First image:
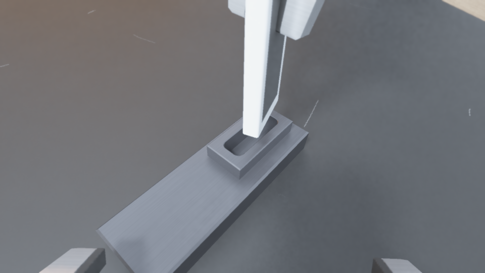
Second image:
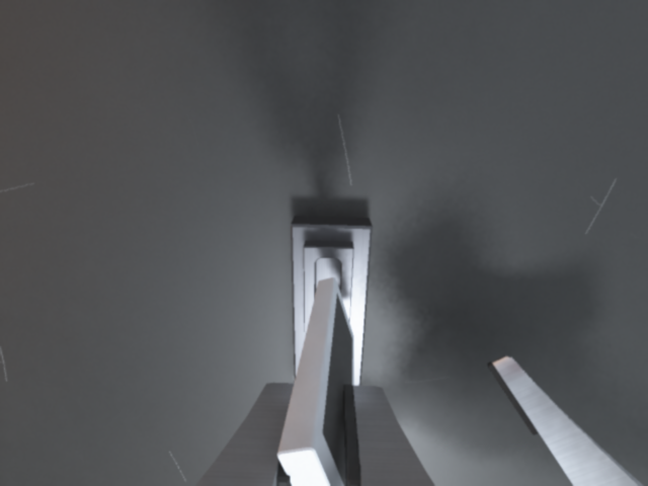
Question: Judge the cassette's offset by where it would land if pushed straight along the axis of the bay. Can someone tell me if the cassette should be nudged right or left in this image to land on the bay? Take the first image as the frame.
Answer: It should be nudged left.
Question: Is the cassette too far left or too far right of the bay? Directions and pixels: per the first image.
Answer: right
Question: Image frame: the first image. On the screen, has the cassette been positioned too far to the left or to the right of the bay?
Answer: It has been positioned too far to the right.
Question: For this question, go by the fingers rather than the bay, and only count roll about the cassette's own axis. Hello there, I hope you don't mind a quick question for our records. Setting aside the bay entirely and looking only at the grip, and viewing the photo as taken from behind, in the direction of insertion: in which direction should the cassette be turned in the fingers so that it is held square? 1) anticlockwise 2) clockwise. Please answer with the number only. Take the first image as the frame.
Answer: 2
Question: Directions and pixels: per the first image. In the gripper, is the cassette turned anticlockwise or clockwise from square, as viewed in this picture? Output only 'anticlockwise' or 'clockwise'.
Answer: anticlockwise
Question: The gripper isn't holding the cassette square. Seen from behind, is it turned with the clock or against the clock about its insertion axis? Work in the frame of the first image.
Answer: It's turned against the clock.
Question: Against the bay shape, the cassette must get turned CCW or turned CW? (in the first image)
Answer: CW
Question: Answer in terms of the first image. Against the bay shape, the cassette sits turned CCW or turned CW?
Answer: CCW
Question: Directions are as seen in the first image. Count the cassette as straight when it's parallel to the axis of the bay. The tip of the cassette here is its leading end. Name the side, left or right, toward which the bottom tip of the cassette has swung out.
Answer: right
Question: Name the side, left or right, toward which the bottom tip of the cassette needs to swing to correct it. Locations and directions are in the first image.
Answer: left
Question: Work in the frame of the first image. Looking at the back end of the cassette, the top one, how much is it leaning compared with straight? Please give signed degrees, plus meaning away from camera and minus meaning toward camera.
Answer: +2°
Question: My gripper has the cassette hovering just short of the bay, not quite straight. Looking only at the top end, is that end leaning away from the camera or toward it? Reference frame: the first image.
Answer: Away from the camera.
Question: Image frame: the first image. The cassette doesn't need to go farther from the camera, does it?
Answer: Yes, it does.
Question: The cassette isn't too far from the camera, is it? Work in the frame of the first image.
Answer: No, it isn't.
